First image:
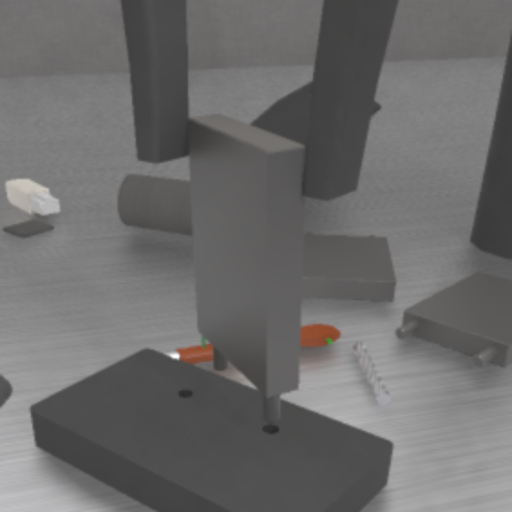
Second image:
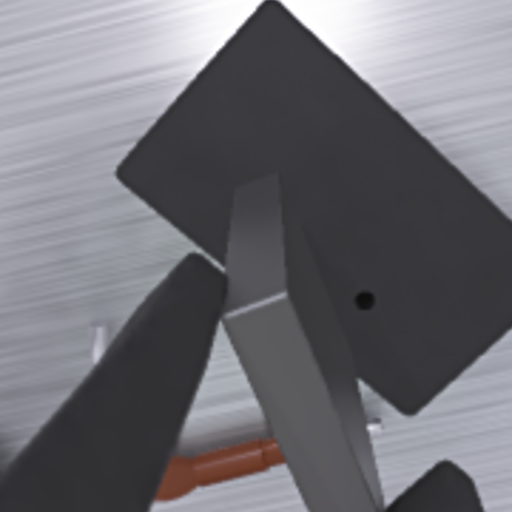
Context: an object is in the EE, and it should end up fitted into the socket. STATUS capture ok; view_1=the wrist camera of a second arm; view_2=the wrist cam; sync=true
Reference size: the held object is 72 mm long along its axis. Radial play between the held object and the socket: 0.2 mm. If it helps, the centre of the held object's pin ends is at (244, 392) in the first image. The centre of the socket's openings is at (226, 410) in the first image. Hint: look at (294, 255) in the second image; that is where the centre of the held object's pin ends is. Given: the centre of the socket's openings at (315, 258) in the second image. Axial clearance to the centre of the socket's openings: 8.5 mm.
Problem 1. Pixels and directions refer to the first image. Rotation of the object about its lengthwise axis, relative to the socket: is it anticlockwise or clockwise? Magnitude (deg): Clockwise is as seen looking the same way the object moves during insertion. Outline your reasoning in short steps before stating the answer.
Across its tip, its midline runs from (237, 394) to (251, 390)
Matched to the socket, that would run from (240, 395) to (249, 389)
So it's rolled about 27° clockwise
Answer: Clockwise, 27°

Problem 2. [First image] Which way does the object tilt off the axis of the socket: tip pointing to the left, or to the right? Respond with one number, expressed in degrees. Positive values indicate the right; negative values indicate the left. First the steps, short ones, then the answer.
Tip at (244, 392)
50 mm back along its center line: (242, 223)
If it were straight, that would be at (250, 222)
The difference has a component of 7.5 px to the left
At about 3.92 px/mm, that's 7.5 / 3.92 = 1.9 mm
Its rear end leans asin(1.9 / 50) = 2° that way, so its tip points to the right
Answer: 2

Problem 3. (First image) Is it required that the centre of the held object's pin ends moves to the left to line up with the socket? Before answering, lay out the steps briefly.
Tip at (244, 392), socket at (226, 410)
Gap along the axis ≈ 8.5 mm
Pushed straight in, it lands at (244, 417)
Its miss has a component of 17.9 px to the right
Scale that way ≈ 3.33 px/mm
Offset = 17.9 / 3.33 = 5.4 mm
Answer: Yes

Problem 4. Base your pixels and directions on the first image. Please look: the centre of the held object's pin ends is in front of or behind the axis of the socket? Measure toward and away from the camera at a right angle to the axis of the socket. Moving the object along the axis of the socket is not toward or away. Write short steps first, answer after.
The first image: tip at (244, 392), socket at (226, 410)
The second image: tip at (294, 255), socket at (315, 258)
Let g be the gap along the axis, d the offset away from the first image's camera, and s the offset to the right in the first image
s ≈ 5.4 mm
In the first image it looks 5.5 mm out along the axis: 0.86 g + 0.52 d - 0.01 s = 5.5
In the second image it looks -0.9 mm out along the axis: 0.37 g + 0.92 d - 0.15 s = -0.9
Solving: g = 8.6 mm, d = -3.6 mm
Answer: In front

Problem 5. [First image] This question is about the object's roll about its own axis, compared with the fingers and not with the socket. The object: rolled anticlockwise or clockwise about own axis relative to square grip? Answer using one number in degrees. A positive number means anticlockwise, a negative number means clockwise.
-27
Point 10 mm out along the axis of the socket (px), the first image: (226, 381)
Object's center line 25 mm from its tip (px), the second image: (298, 301)
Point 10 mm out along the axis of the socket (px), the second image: (316, 274)
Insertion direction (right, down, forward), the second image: [-0.02, -0.33, 0.94]
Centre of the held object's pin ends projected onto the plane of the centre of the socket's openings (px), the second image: (294, 242)
